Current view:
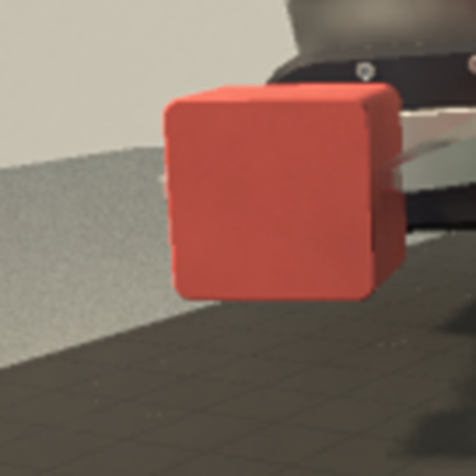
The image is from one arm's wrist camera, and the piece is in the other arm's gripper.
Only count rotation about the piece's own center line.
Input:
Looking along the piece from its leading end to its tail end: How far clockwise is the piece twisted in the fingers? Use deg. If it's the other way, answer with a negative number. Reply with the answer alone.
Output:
+4
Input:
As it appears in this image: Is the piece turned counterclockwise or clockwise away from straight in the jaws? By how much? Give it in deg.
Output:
clockwise, 4°
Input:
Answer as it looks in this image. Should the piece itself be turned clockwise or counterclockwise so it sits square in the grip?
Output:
counterclockwise
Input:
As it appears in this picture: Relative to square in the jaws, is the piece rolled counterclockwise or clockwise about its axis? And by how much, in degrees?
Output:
clockwise, 4°
